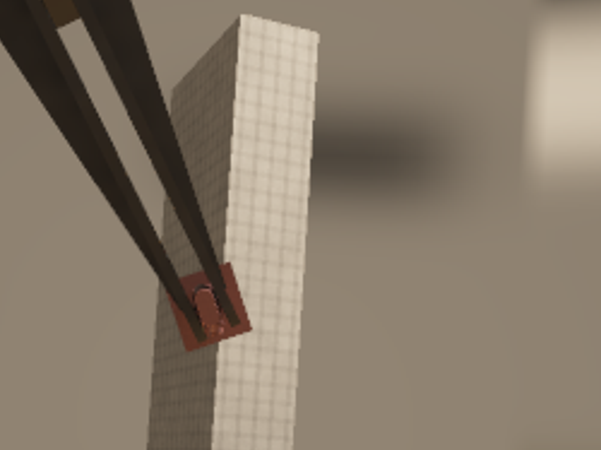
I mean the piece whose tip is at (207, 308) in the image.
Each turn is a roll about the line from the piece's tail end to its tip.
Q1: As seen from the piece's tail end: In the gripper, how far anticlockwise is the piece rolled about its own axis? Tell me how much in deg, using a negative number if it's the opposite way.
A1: +8
